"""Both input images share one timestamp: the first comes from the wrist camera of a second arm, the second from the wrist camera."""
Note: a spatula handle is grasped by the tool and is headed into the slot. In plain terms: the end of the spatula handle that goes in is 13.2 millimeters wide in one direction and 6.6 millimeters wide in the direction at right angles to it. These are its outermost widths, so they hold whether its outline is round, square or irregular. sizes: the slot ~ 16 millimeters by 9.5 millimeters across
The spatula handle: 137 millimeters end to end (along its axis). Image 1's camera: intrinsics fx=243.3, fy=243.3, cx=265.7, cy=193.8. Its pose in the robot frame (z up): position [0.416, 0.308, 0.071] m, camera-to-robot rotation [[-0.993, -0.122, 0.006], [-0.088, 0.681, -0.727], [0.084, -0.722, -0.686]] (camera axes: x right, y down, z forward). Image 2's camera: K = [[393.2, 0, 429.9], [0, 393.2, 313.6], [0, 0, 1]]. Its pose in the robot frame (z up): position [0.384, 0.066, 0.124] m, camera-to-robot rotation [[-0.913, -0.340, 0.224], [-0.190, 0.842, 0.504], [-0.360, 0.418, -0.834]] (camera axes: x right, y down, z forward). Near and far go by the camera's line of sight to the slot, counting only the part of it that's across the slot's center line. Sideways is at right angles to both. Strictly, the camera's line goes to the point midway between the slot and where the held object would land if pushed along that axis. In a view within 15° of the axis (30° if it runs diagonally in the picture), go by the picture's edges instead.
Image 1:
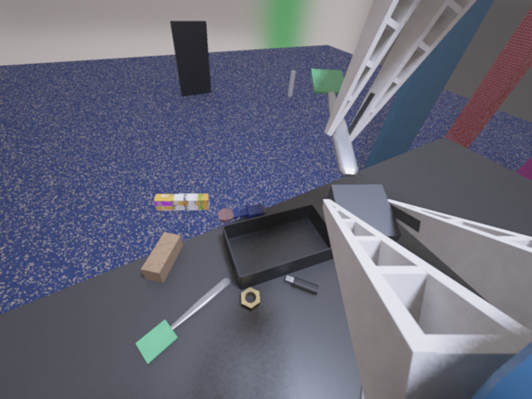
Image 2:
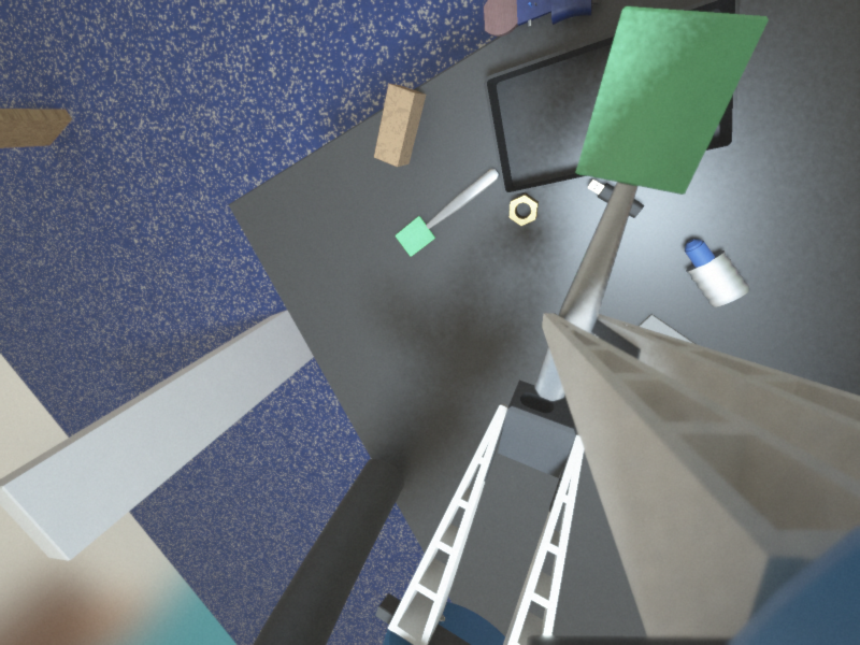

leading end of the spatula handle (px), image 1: x=349, y=175
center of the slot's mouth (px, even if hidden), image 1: x=345, y=191
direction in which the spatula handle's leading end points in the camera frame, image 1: [-0.03, 0.81, -0.59]
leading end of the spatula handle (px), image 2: x=547, y=395
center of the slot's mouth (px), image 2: x=537, y=402
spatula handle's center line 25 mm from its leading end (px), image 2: x=562, y=356
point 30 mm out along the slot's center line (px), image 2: x=549, y=356
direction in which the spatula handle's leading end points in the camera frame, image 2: [-0.05, 0.77, 0.63]
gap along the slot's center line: 10.6 mm
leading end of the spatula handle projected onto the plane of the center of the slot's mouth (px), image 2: x=542, y=411
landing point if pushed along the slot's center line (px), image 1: x=352, y=188
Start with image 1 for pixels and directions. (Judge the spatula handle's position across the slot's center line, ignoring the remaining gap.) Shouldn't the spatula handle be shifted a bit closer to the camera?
No
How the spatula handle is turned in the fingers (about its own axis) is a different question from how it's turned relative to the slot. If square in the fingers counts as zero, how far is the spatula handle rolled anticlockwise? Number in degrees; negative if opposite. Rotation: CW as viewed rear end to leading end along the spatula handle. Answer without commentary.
-25
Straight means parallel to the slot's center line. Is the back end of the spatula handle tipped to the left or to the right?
right
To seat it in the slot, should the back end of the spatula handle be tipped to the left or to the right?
left
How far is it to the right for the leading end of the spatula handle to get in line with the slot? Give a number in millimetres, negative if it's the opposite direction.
-4.9
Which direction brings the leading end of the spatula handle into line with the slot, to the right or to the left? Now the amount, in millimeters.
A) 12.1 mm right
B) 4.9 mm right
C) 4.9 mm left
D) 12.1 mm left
C
